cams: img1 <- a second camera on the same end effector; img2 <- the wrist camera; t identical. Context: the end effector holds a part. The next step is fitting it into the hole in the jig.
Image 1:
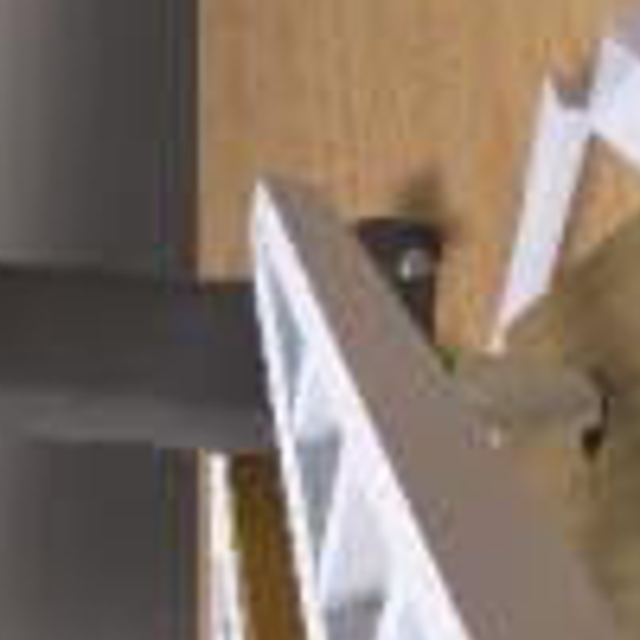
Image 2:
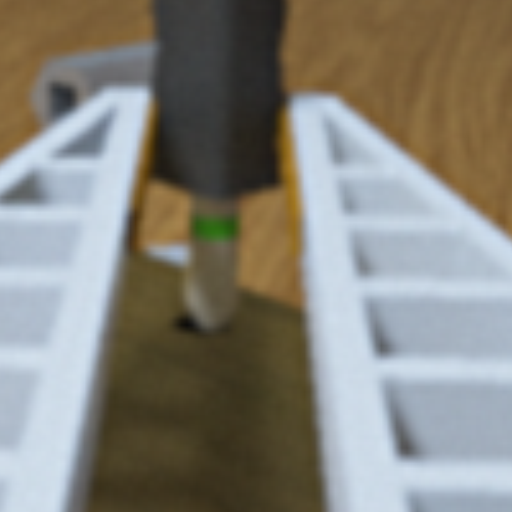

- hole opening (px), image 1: (594, 414)
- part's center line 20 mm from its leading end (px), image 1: (316, 376)
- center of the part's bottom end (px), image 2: (212, 324)
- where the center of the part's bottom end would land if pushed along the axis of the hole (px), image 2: (212, 326)
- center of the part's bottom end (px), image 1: (597, 403)
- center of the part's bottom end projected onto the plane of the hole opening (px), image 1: (599, 403)
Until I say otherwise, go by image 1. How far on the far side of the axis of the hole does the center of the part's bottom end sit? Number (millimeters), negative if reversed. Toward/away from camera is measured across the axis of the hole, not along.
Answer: -1.2
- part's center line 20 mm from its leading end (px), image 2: (216, 153)
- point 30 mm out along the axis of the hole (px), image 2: (208, 63)
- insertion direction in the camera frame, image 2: [-0.03, 0.98, 0.22]
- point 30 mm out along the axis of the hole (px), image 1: (176, 370)
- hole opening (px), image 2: (200, 323)
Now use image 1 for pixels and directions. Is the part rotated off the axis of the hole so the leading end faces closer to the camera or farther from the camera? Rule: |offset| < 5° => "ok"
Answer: ok
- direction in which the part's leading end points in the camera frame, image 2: [-0.03, 0.97, 0.23]
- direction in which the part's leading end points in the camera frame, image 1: [1.00, 0.10, 0.01]
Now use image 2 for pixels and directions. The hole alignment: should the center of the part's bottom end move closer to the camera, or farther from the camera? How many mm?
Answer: 0.6 mm farther
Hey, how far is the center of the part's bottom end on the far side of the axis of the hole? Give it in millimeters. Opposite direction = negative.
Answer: -0.6
